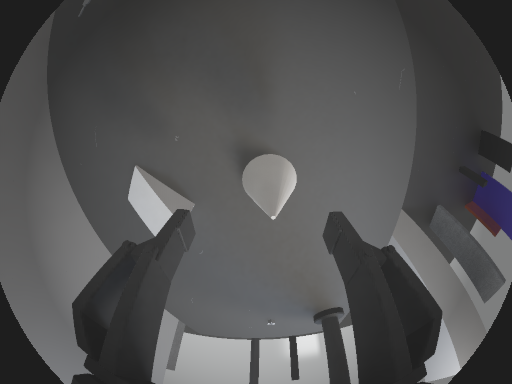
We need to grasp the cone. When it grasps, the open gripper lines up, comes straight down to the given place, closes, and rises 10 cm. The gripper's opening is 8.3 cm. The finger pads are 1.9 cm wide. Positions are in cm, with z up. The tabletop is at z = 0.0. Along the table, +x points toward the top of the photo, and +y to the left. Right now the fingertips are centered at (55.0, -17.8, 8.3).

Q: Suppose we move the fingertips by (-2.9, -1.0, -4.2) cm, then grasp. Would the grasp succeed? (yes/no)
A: no

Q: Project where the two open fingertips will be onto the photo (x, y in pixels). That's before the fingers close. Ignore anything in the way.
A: (224, 219) and (314, 220)

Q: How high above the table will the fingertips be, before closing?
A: 4.1 cm
